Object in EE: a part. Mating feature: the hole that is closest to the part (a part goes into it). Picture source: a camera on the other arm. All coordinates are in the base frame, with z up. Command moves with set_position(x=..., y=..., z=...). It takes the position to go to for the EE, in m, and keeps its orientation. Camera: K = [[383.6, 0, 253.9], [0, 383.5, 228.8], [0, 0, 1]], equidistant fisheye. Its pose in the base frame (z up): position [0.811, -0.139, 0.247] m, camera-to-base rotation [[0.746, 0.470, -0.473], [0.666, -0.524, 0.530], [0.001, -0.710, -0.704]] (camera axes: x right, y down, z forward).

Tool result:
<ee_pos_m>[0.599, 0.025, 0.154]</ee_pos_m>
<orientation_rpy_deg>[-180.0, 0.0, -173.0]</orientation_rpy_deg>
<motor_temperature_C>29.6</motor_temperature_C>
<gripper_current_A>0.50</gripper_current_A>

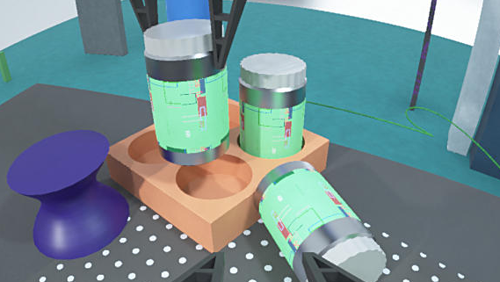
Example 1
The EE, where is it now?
[0.599, 0.025, 0.154]
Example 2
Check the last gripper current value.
0.50 A
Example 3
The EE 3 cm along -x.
set_position(x=0.569, y=0.025, z=0.154)
